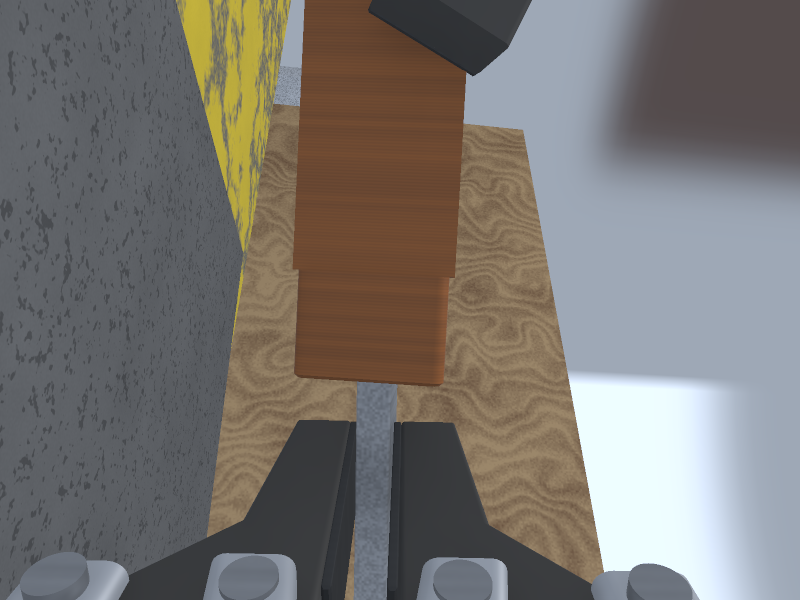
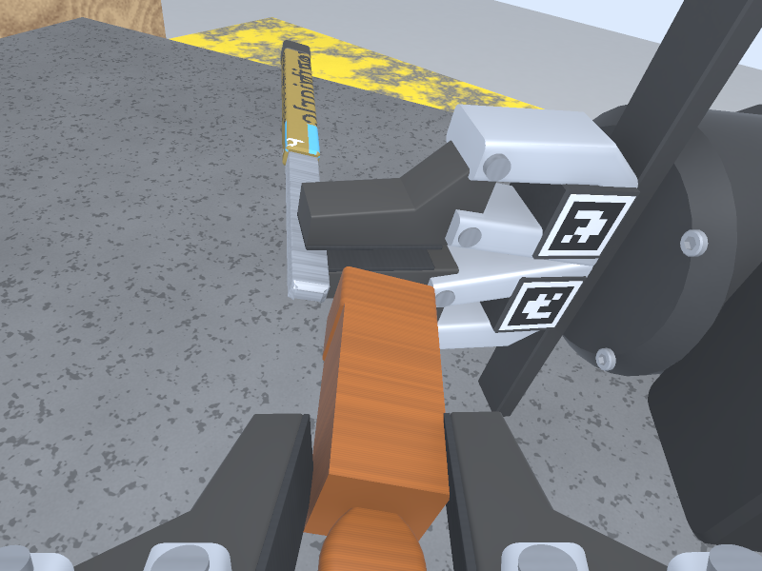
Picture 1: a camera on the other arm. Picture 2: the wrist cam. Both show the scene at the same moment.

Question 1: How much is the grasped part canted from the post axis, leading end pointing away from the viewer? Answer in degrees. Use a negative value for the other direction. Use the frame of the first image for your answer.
-9

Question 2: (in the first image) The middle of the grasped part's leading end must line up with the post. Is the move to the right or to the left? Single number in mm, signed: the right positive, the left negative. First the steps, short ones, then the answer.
Leading end at (377, 369), post at (378, 349)
Gap along the axis ≈ 1.4 mm
Pushed straight on, it lands at (377, 382)
Its miss has a component of 0.8 px to the left
Scale that way ≈ 8.96 px/mm
Offset = 0.8 / 8.96 = 0.1 mm
=> 0.1

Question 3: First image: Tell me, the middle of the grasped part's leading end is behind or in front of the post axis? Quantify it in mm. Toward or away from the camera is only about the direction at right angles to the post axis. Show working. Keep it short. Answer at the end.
The first image: leading end at (377, 369), post at (378, 349)
The second image: leading end at (379, 303), post at (308, 295)
Let g be the gap along the axis, d the offset away from the first image's camera, and s the offset to the right in the first image
s ≈ -0.1 mm
In the first image it looks -2.0 mm out along the axis: 0.96 g + 0.27 d = -2.0
In the second image it looks 12.1 mm across the axis (right is positive): -0.99 d + 0.13 s = 12.1
Solving: g = 1.4 mm, d = -12.2 mm
=> 12.2 mm in front

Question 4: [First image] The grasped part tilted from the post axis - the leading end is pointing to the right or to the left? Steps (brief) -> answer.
Leading end at (377, 369)
30 mm back along its center line: (392, 68)
If it were straight, that would be at (384, 54)
The difference has a component of 9.1 px to the right
At about 10.49 px/mm, that's 9.1 / 10.49 = 0.9 mm
Its back end leans asin(0.9 / 30) = 2° that way, so its leading end points to the left
=> Left

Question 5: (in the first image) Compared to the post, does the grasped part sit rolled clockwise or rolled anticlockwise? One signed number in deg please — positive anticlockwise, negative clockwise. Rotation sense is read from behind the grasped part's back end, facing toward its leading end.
2

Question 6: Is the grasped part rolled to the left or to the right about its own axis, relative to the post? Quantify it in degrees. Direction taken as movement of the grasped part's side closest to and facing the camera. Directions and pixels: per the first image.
2 degrees right

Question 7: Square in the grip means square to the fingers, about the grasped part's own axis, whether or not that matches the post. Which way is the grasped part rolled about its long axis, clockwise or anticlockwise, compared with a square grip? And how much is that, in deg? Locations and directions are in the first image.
19 degrees clockwise

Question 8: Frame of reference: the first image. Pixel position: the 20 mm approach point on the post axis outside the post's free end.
(382, 182)

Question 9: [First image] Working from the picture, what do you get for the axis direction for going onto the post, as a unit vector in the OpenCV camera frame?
[-0.03, 0.98, 0.19]

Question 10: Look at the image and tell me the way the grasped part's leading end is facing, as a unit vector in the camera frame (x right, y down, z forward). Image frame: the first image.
[-0.05, 1.00, 0.04]

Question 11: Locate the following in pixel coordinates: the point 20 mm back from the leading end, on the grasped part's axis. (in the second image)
(377, 395)

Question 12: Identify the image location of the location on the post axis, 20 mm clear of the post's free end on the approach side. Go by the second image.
(314, 391)

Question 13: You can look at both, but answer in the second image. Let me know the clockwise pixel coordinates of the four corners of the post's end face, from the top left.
(294, 286), (327, 291), (322, 304), (290, 299)

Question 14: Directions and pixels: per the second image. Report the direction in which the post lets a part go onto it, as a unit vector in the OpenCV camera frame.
[-0.13, -0.68, 0.72]

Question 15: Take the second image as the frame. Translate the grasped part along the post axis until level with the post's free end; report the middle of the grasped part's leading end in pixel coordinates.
(378, 298)
